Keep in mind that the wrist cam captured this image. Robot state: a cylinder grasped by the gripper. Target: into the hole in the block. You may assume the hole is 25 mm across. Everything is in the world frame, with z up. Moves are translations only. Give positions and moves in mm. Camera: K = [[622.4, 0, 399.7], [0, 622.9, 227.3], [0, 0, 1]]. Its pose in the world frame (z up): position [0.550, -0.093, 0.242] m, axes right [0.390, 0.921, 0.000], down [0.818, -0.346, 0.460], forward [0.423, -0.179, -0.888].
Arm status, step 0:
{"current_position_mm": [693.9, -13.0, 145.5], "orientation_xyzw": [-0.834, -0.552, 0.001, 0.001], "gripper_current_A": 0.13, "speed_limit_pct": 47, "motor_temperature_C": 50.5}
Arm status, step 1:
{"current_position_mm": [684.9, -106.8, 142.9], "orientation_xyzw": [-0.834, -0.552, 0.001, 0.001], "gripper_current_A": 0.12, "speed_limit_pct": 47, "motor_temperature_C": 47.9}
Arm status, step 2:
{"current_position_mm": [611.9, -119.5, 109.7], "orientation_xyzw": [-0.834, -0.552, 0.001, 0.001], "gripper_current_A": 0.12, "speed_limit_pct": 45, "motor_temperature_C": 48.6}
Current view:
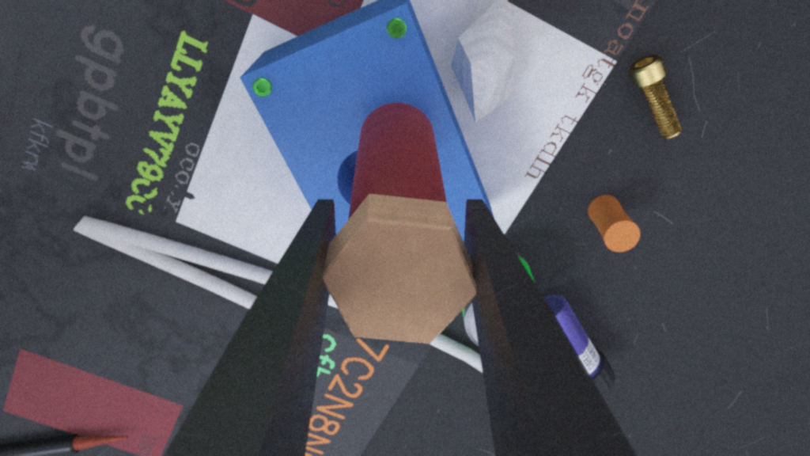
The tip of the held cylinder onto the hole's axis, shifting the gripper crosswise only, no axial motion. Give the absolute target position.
[624.5, -134.2, 109.7]
